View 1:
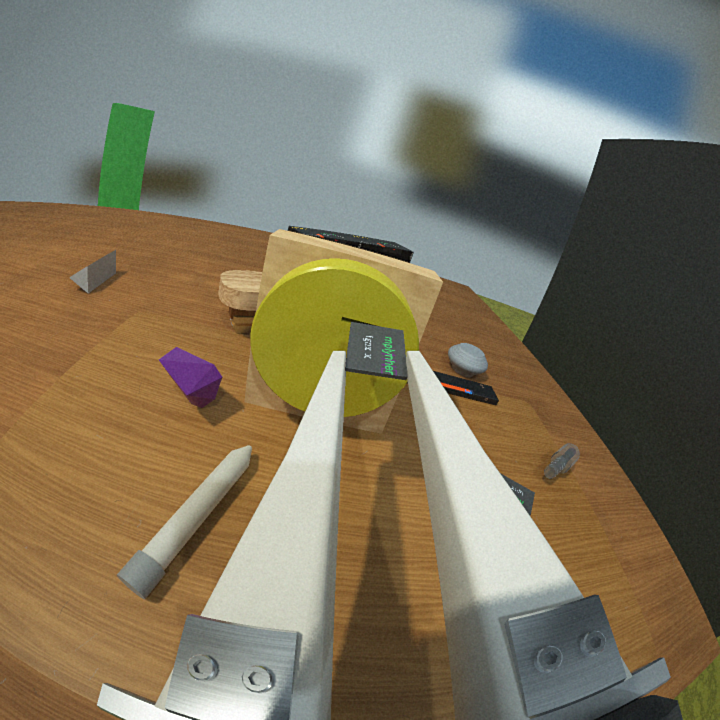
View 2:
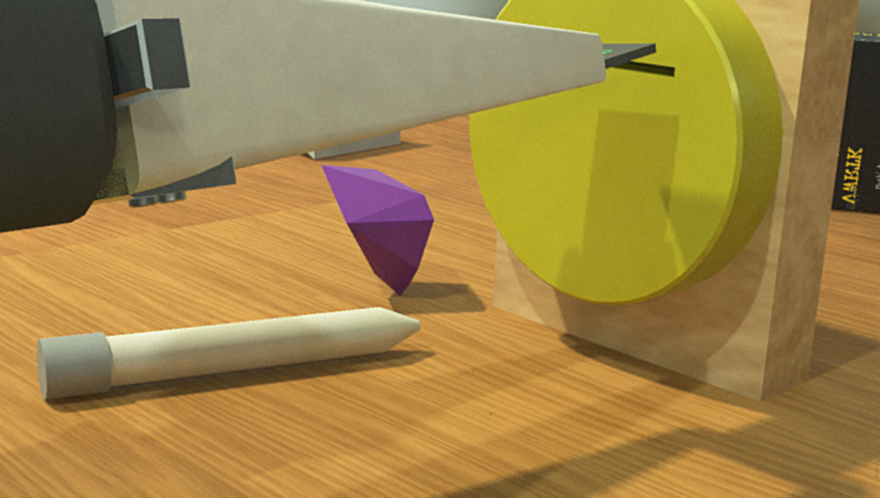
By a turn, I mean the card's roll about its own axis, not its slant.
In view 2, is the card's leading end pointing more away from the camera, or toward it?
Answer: away
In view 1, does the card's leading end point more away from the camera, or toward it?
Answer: away
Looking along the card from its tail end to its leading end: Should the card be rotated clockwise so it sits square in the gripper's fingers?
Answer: no
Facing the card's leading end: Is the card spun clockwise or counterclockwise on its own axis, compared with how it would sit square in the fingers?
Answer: counterclockwise
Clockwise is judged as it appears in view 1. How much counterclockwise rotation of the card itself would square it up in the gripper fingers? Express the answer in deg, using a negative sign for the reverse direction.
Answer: 9
